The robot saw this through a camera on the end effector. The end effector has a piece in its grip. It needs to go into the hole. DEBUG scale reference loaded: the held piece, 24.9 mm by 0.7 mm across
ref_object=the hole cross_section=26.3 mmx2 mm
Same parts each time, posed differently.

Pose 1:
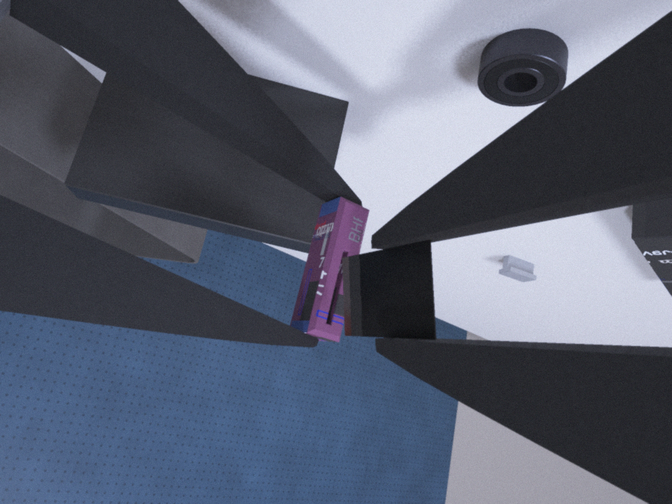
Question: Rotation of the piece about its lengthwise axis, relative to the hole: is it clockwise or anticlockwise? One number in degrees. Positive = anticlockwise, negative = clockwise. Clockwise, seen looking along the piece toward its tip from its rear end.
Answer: 18
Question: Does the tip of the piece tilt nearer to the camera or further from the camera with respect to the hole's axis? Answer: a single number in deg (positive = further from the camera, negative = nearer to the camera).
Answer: 0
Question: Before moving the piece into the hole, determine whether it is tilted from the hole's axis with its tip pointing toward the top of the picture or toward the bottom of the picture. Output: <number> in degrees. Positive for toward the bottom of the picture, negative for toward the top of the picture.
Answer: 0
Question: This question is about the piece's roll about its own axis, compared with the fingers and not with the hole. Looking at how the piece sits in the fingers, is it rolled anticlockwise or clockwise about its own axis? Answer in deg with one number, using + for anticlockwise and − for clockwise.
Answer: 0
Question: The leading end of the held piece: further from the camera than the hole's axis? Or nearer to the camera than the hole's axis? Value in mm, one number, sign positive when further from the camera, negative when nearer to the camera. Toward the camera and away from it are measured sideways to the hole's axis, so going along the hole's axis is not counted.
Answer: -3.7
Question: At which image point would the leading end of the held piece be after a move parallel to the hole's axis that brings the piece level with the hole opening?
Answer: (329, 297)

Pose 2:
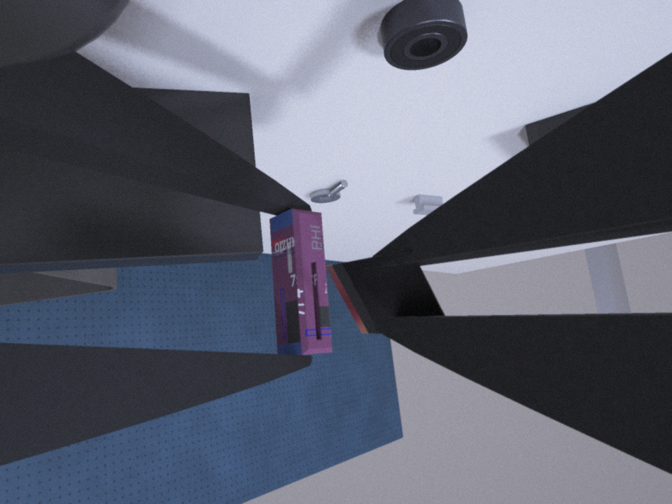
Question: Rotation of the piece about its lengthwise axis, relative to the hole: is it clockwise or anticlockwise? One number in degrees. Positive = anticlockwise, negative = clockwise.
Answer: 31
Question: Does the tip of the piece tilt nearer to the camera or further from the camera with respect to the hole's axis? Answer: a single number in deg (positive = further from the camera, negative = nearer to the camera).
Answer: 10
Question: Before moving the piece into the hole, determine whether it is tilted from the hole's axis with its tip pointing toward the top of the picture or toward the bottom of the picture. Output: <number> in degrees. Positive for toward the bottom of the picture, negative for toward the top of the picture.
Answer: -3
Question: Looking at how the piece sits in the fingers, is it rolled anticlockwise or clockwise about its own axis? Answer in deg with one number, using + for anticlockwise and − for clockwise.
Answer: 31
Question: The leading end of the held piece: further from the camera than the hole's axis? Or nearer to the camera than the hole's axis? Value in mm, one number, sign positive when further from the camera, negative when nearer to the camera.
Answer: 1.7
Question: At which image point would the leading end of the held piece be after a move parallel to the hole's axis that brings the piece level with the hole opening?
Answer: (321, 304)
